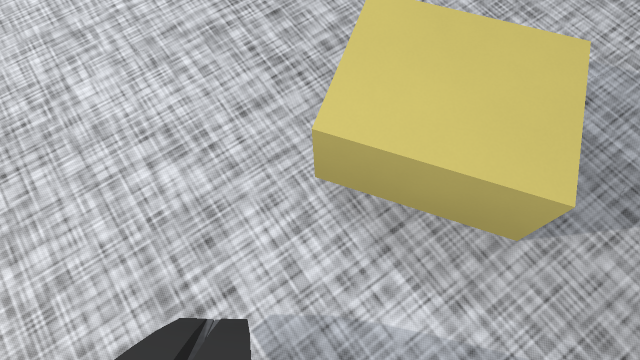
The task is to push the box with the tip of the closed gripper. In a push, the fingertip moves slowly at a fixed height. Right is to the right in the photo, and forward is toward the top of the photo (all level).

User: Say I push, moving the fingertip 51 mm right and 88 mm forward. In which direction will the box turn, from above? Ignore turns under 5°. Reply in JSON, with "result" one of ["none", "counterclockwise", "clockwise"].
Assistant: {"result": "clockwise"}
